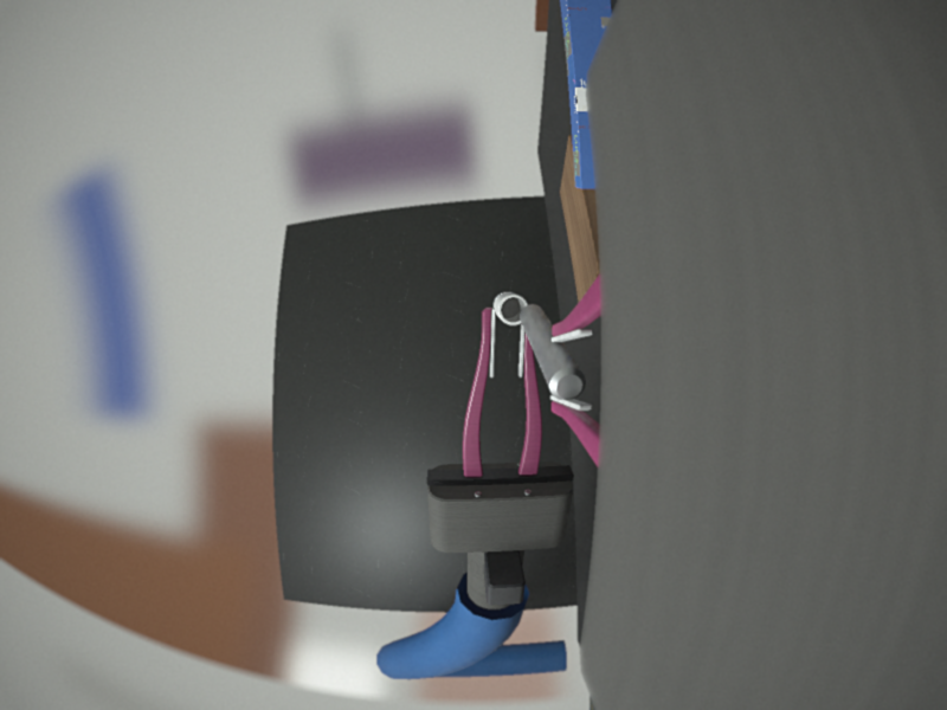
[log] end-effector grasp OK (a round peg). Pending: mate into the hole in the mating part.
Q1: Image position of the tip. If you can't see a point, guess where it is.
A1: [531, 315]
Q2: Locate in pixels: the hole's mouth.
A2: [513, 309]
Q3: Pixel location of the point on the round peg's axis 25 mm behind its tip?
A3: [539, 329]
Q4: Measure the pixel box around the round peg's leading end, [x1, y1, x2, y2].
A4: [522, 306, 539, 323]
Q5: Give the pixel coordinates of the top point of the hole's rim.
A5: [513, 297]
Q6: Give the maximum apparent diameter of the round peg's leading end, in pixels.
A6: 17
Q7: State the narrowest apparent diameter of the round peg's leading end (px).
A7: 16
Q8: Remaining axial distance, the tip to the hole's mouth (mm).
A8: Hard to tell when looking along the axis: about 0 to 7 mm. A look from the side would settle it.
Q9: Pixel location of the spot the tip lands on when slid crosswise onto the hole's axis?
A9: [513, 310]
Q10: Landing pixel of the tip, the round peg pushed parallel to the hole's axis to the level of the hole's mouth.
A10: [530, 315]
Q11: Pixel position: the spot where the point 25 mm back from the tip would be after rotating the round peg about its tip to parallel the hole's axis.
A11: [540, 320]
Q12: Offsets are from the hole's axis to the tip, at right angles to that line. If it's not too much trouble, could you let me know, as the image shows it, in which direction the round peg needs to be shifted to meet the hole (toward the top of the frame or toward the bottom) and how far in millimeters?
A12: Toward the top of the frame, 3 mm
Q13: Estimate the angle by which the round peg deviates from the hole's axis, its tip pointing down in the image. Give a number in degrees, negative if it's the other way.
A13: -11
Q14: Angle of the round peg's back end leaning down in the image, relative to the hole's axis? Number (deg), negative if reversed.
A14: 11
